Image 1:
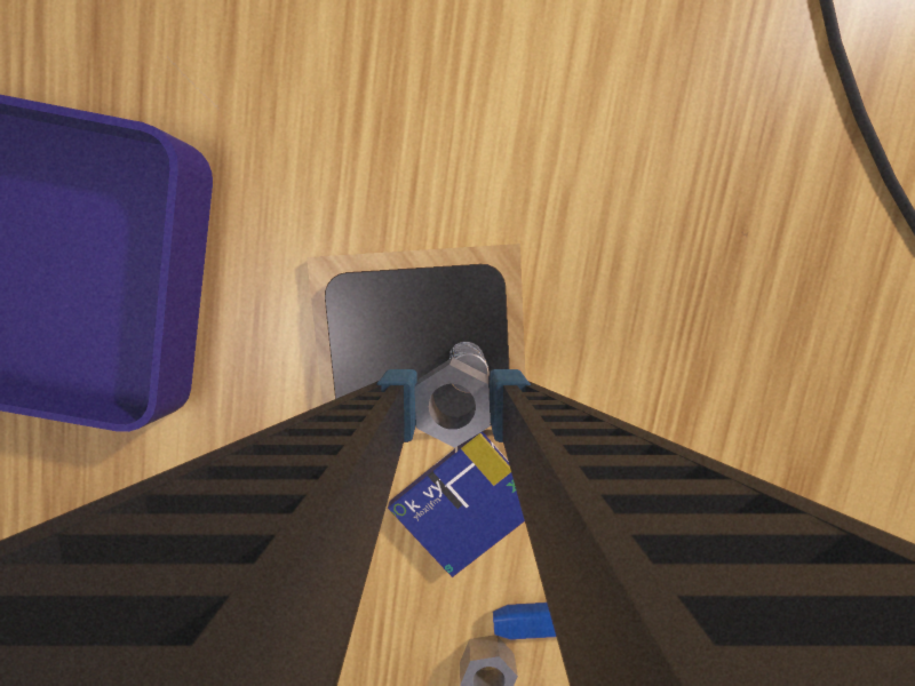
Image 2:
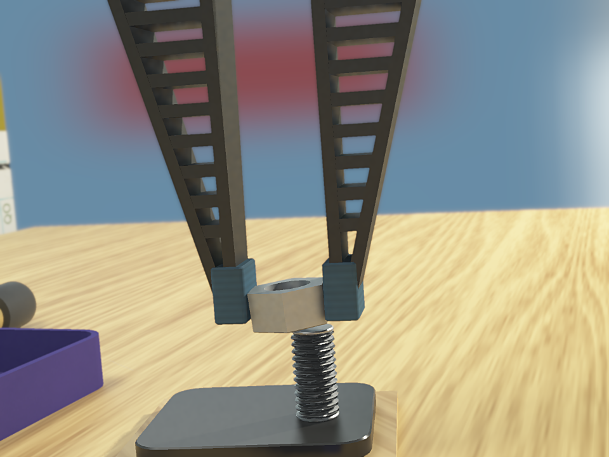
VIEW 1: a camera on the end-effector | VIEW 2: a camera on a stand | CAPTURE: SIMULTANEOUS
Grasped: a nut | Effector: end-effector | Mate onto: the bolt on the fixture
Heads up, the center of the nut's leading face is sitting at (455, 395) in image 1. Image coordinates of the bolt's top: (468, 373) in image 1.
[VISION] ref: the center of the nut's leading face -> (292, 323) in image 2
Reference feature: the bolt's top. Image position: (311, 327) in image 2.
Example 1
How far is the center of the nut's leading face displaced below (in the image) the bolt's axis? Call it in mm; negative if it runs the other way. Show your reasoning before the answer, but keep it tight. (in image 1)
Leading end at (455, 395), bolt at (468, 373)
Gap along the axis ≈ 2.4 mm
Pushed straight on, it lands at (454, 393)
Its miss has a component of 20.1 px toward the bottom of the picture
Scale that way ≈ 3.41 px/mm
Offset = 20.1 / 3.41 = 5.9 mm
Final answer: +5.9
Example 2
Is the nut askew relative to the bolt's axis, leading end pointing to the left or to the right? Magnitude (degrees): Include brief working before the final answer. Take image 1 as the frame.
Leading end at (455, 395)
10 mm back along its center line: (452, 406)
If it were straight, that would be at (455, 406)
The difference has a component of 3.0 px to the left
At about 3.87 px/mm, that's 3.0 / 3.87 = 0.8 mm
Its rear end leans asin(0.8 / 10) = 5° that way, so its leading end points to the right
Final answer: 5° right
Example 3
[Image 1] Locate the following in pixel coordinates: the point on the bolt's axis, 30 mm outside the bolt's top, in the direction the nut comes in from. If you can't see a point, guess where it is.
(473, 403)
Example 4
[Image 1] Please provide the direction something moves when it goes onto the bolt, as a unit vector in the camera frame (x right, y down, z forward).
[0.00, -0.14, 0.99]
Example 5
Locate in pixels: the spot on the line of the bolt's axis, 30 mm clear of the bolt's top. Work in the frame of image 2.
(304, 215)
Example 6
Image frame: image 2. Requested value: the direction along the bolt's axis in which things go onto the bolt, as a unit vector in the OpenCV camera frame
[0.07, 0.99, 0.12]
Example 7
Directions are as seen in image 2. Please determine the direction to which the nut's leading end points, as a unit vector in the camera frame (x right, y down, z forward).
[0.14, 0.98, 0.11]
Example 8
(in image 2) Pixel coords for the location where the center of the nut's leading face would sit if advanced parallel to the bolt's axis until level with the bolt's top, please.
(293, 332)
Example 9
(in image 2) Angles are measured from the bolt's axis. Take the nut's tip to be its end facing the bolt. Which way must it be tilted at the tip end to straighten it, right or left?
left
